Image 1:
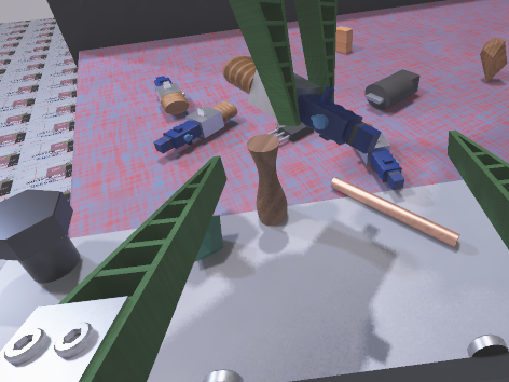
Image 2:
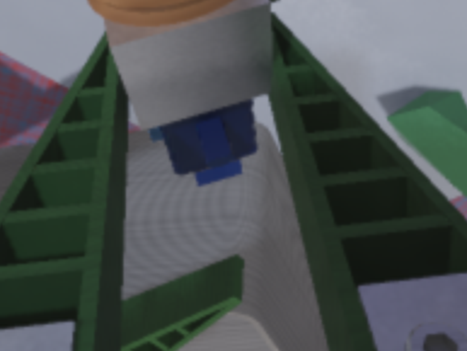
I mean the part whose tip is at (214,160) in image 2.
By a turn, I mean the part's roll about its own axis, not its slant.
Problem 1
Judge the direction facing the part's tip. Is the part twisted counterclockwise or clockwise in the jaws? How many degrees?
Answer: 10 degrees clockwise
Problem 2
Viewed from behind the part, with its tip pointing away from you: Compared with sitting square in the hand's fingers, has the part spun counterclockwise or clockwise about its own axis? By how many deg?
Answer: 10 degrees counterclockwise
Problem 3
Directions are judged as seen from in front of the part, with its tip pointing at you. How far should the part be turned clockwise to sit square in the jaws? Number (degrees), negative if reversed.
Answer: -10
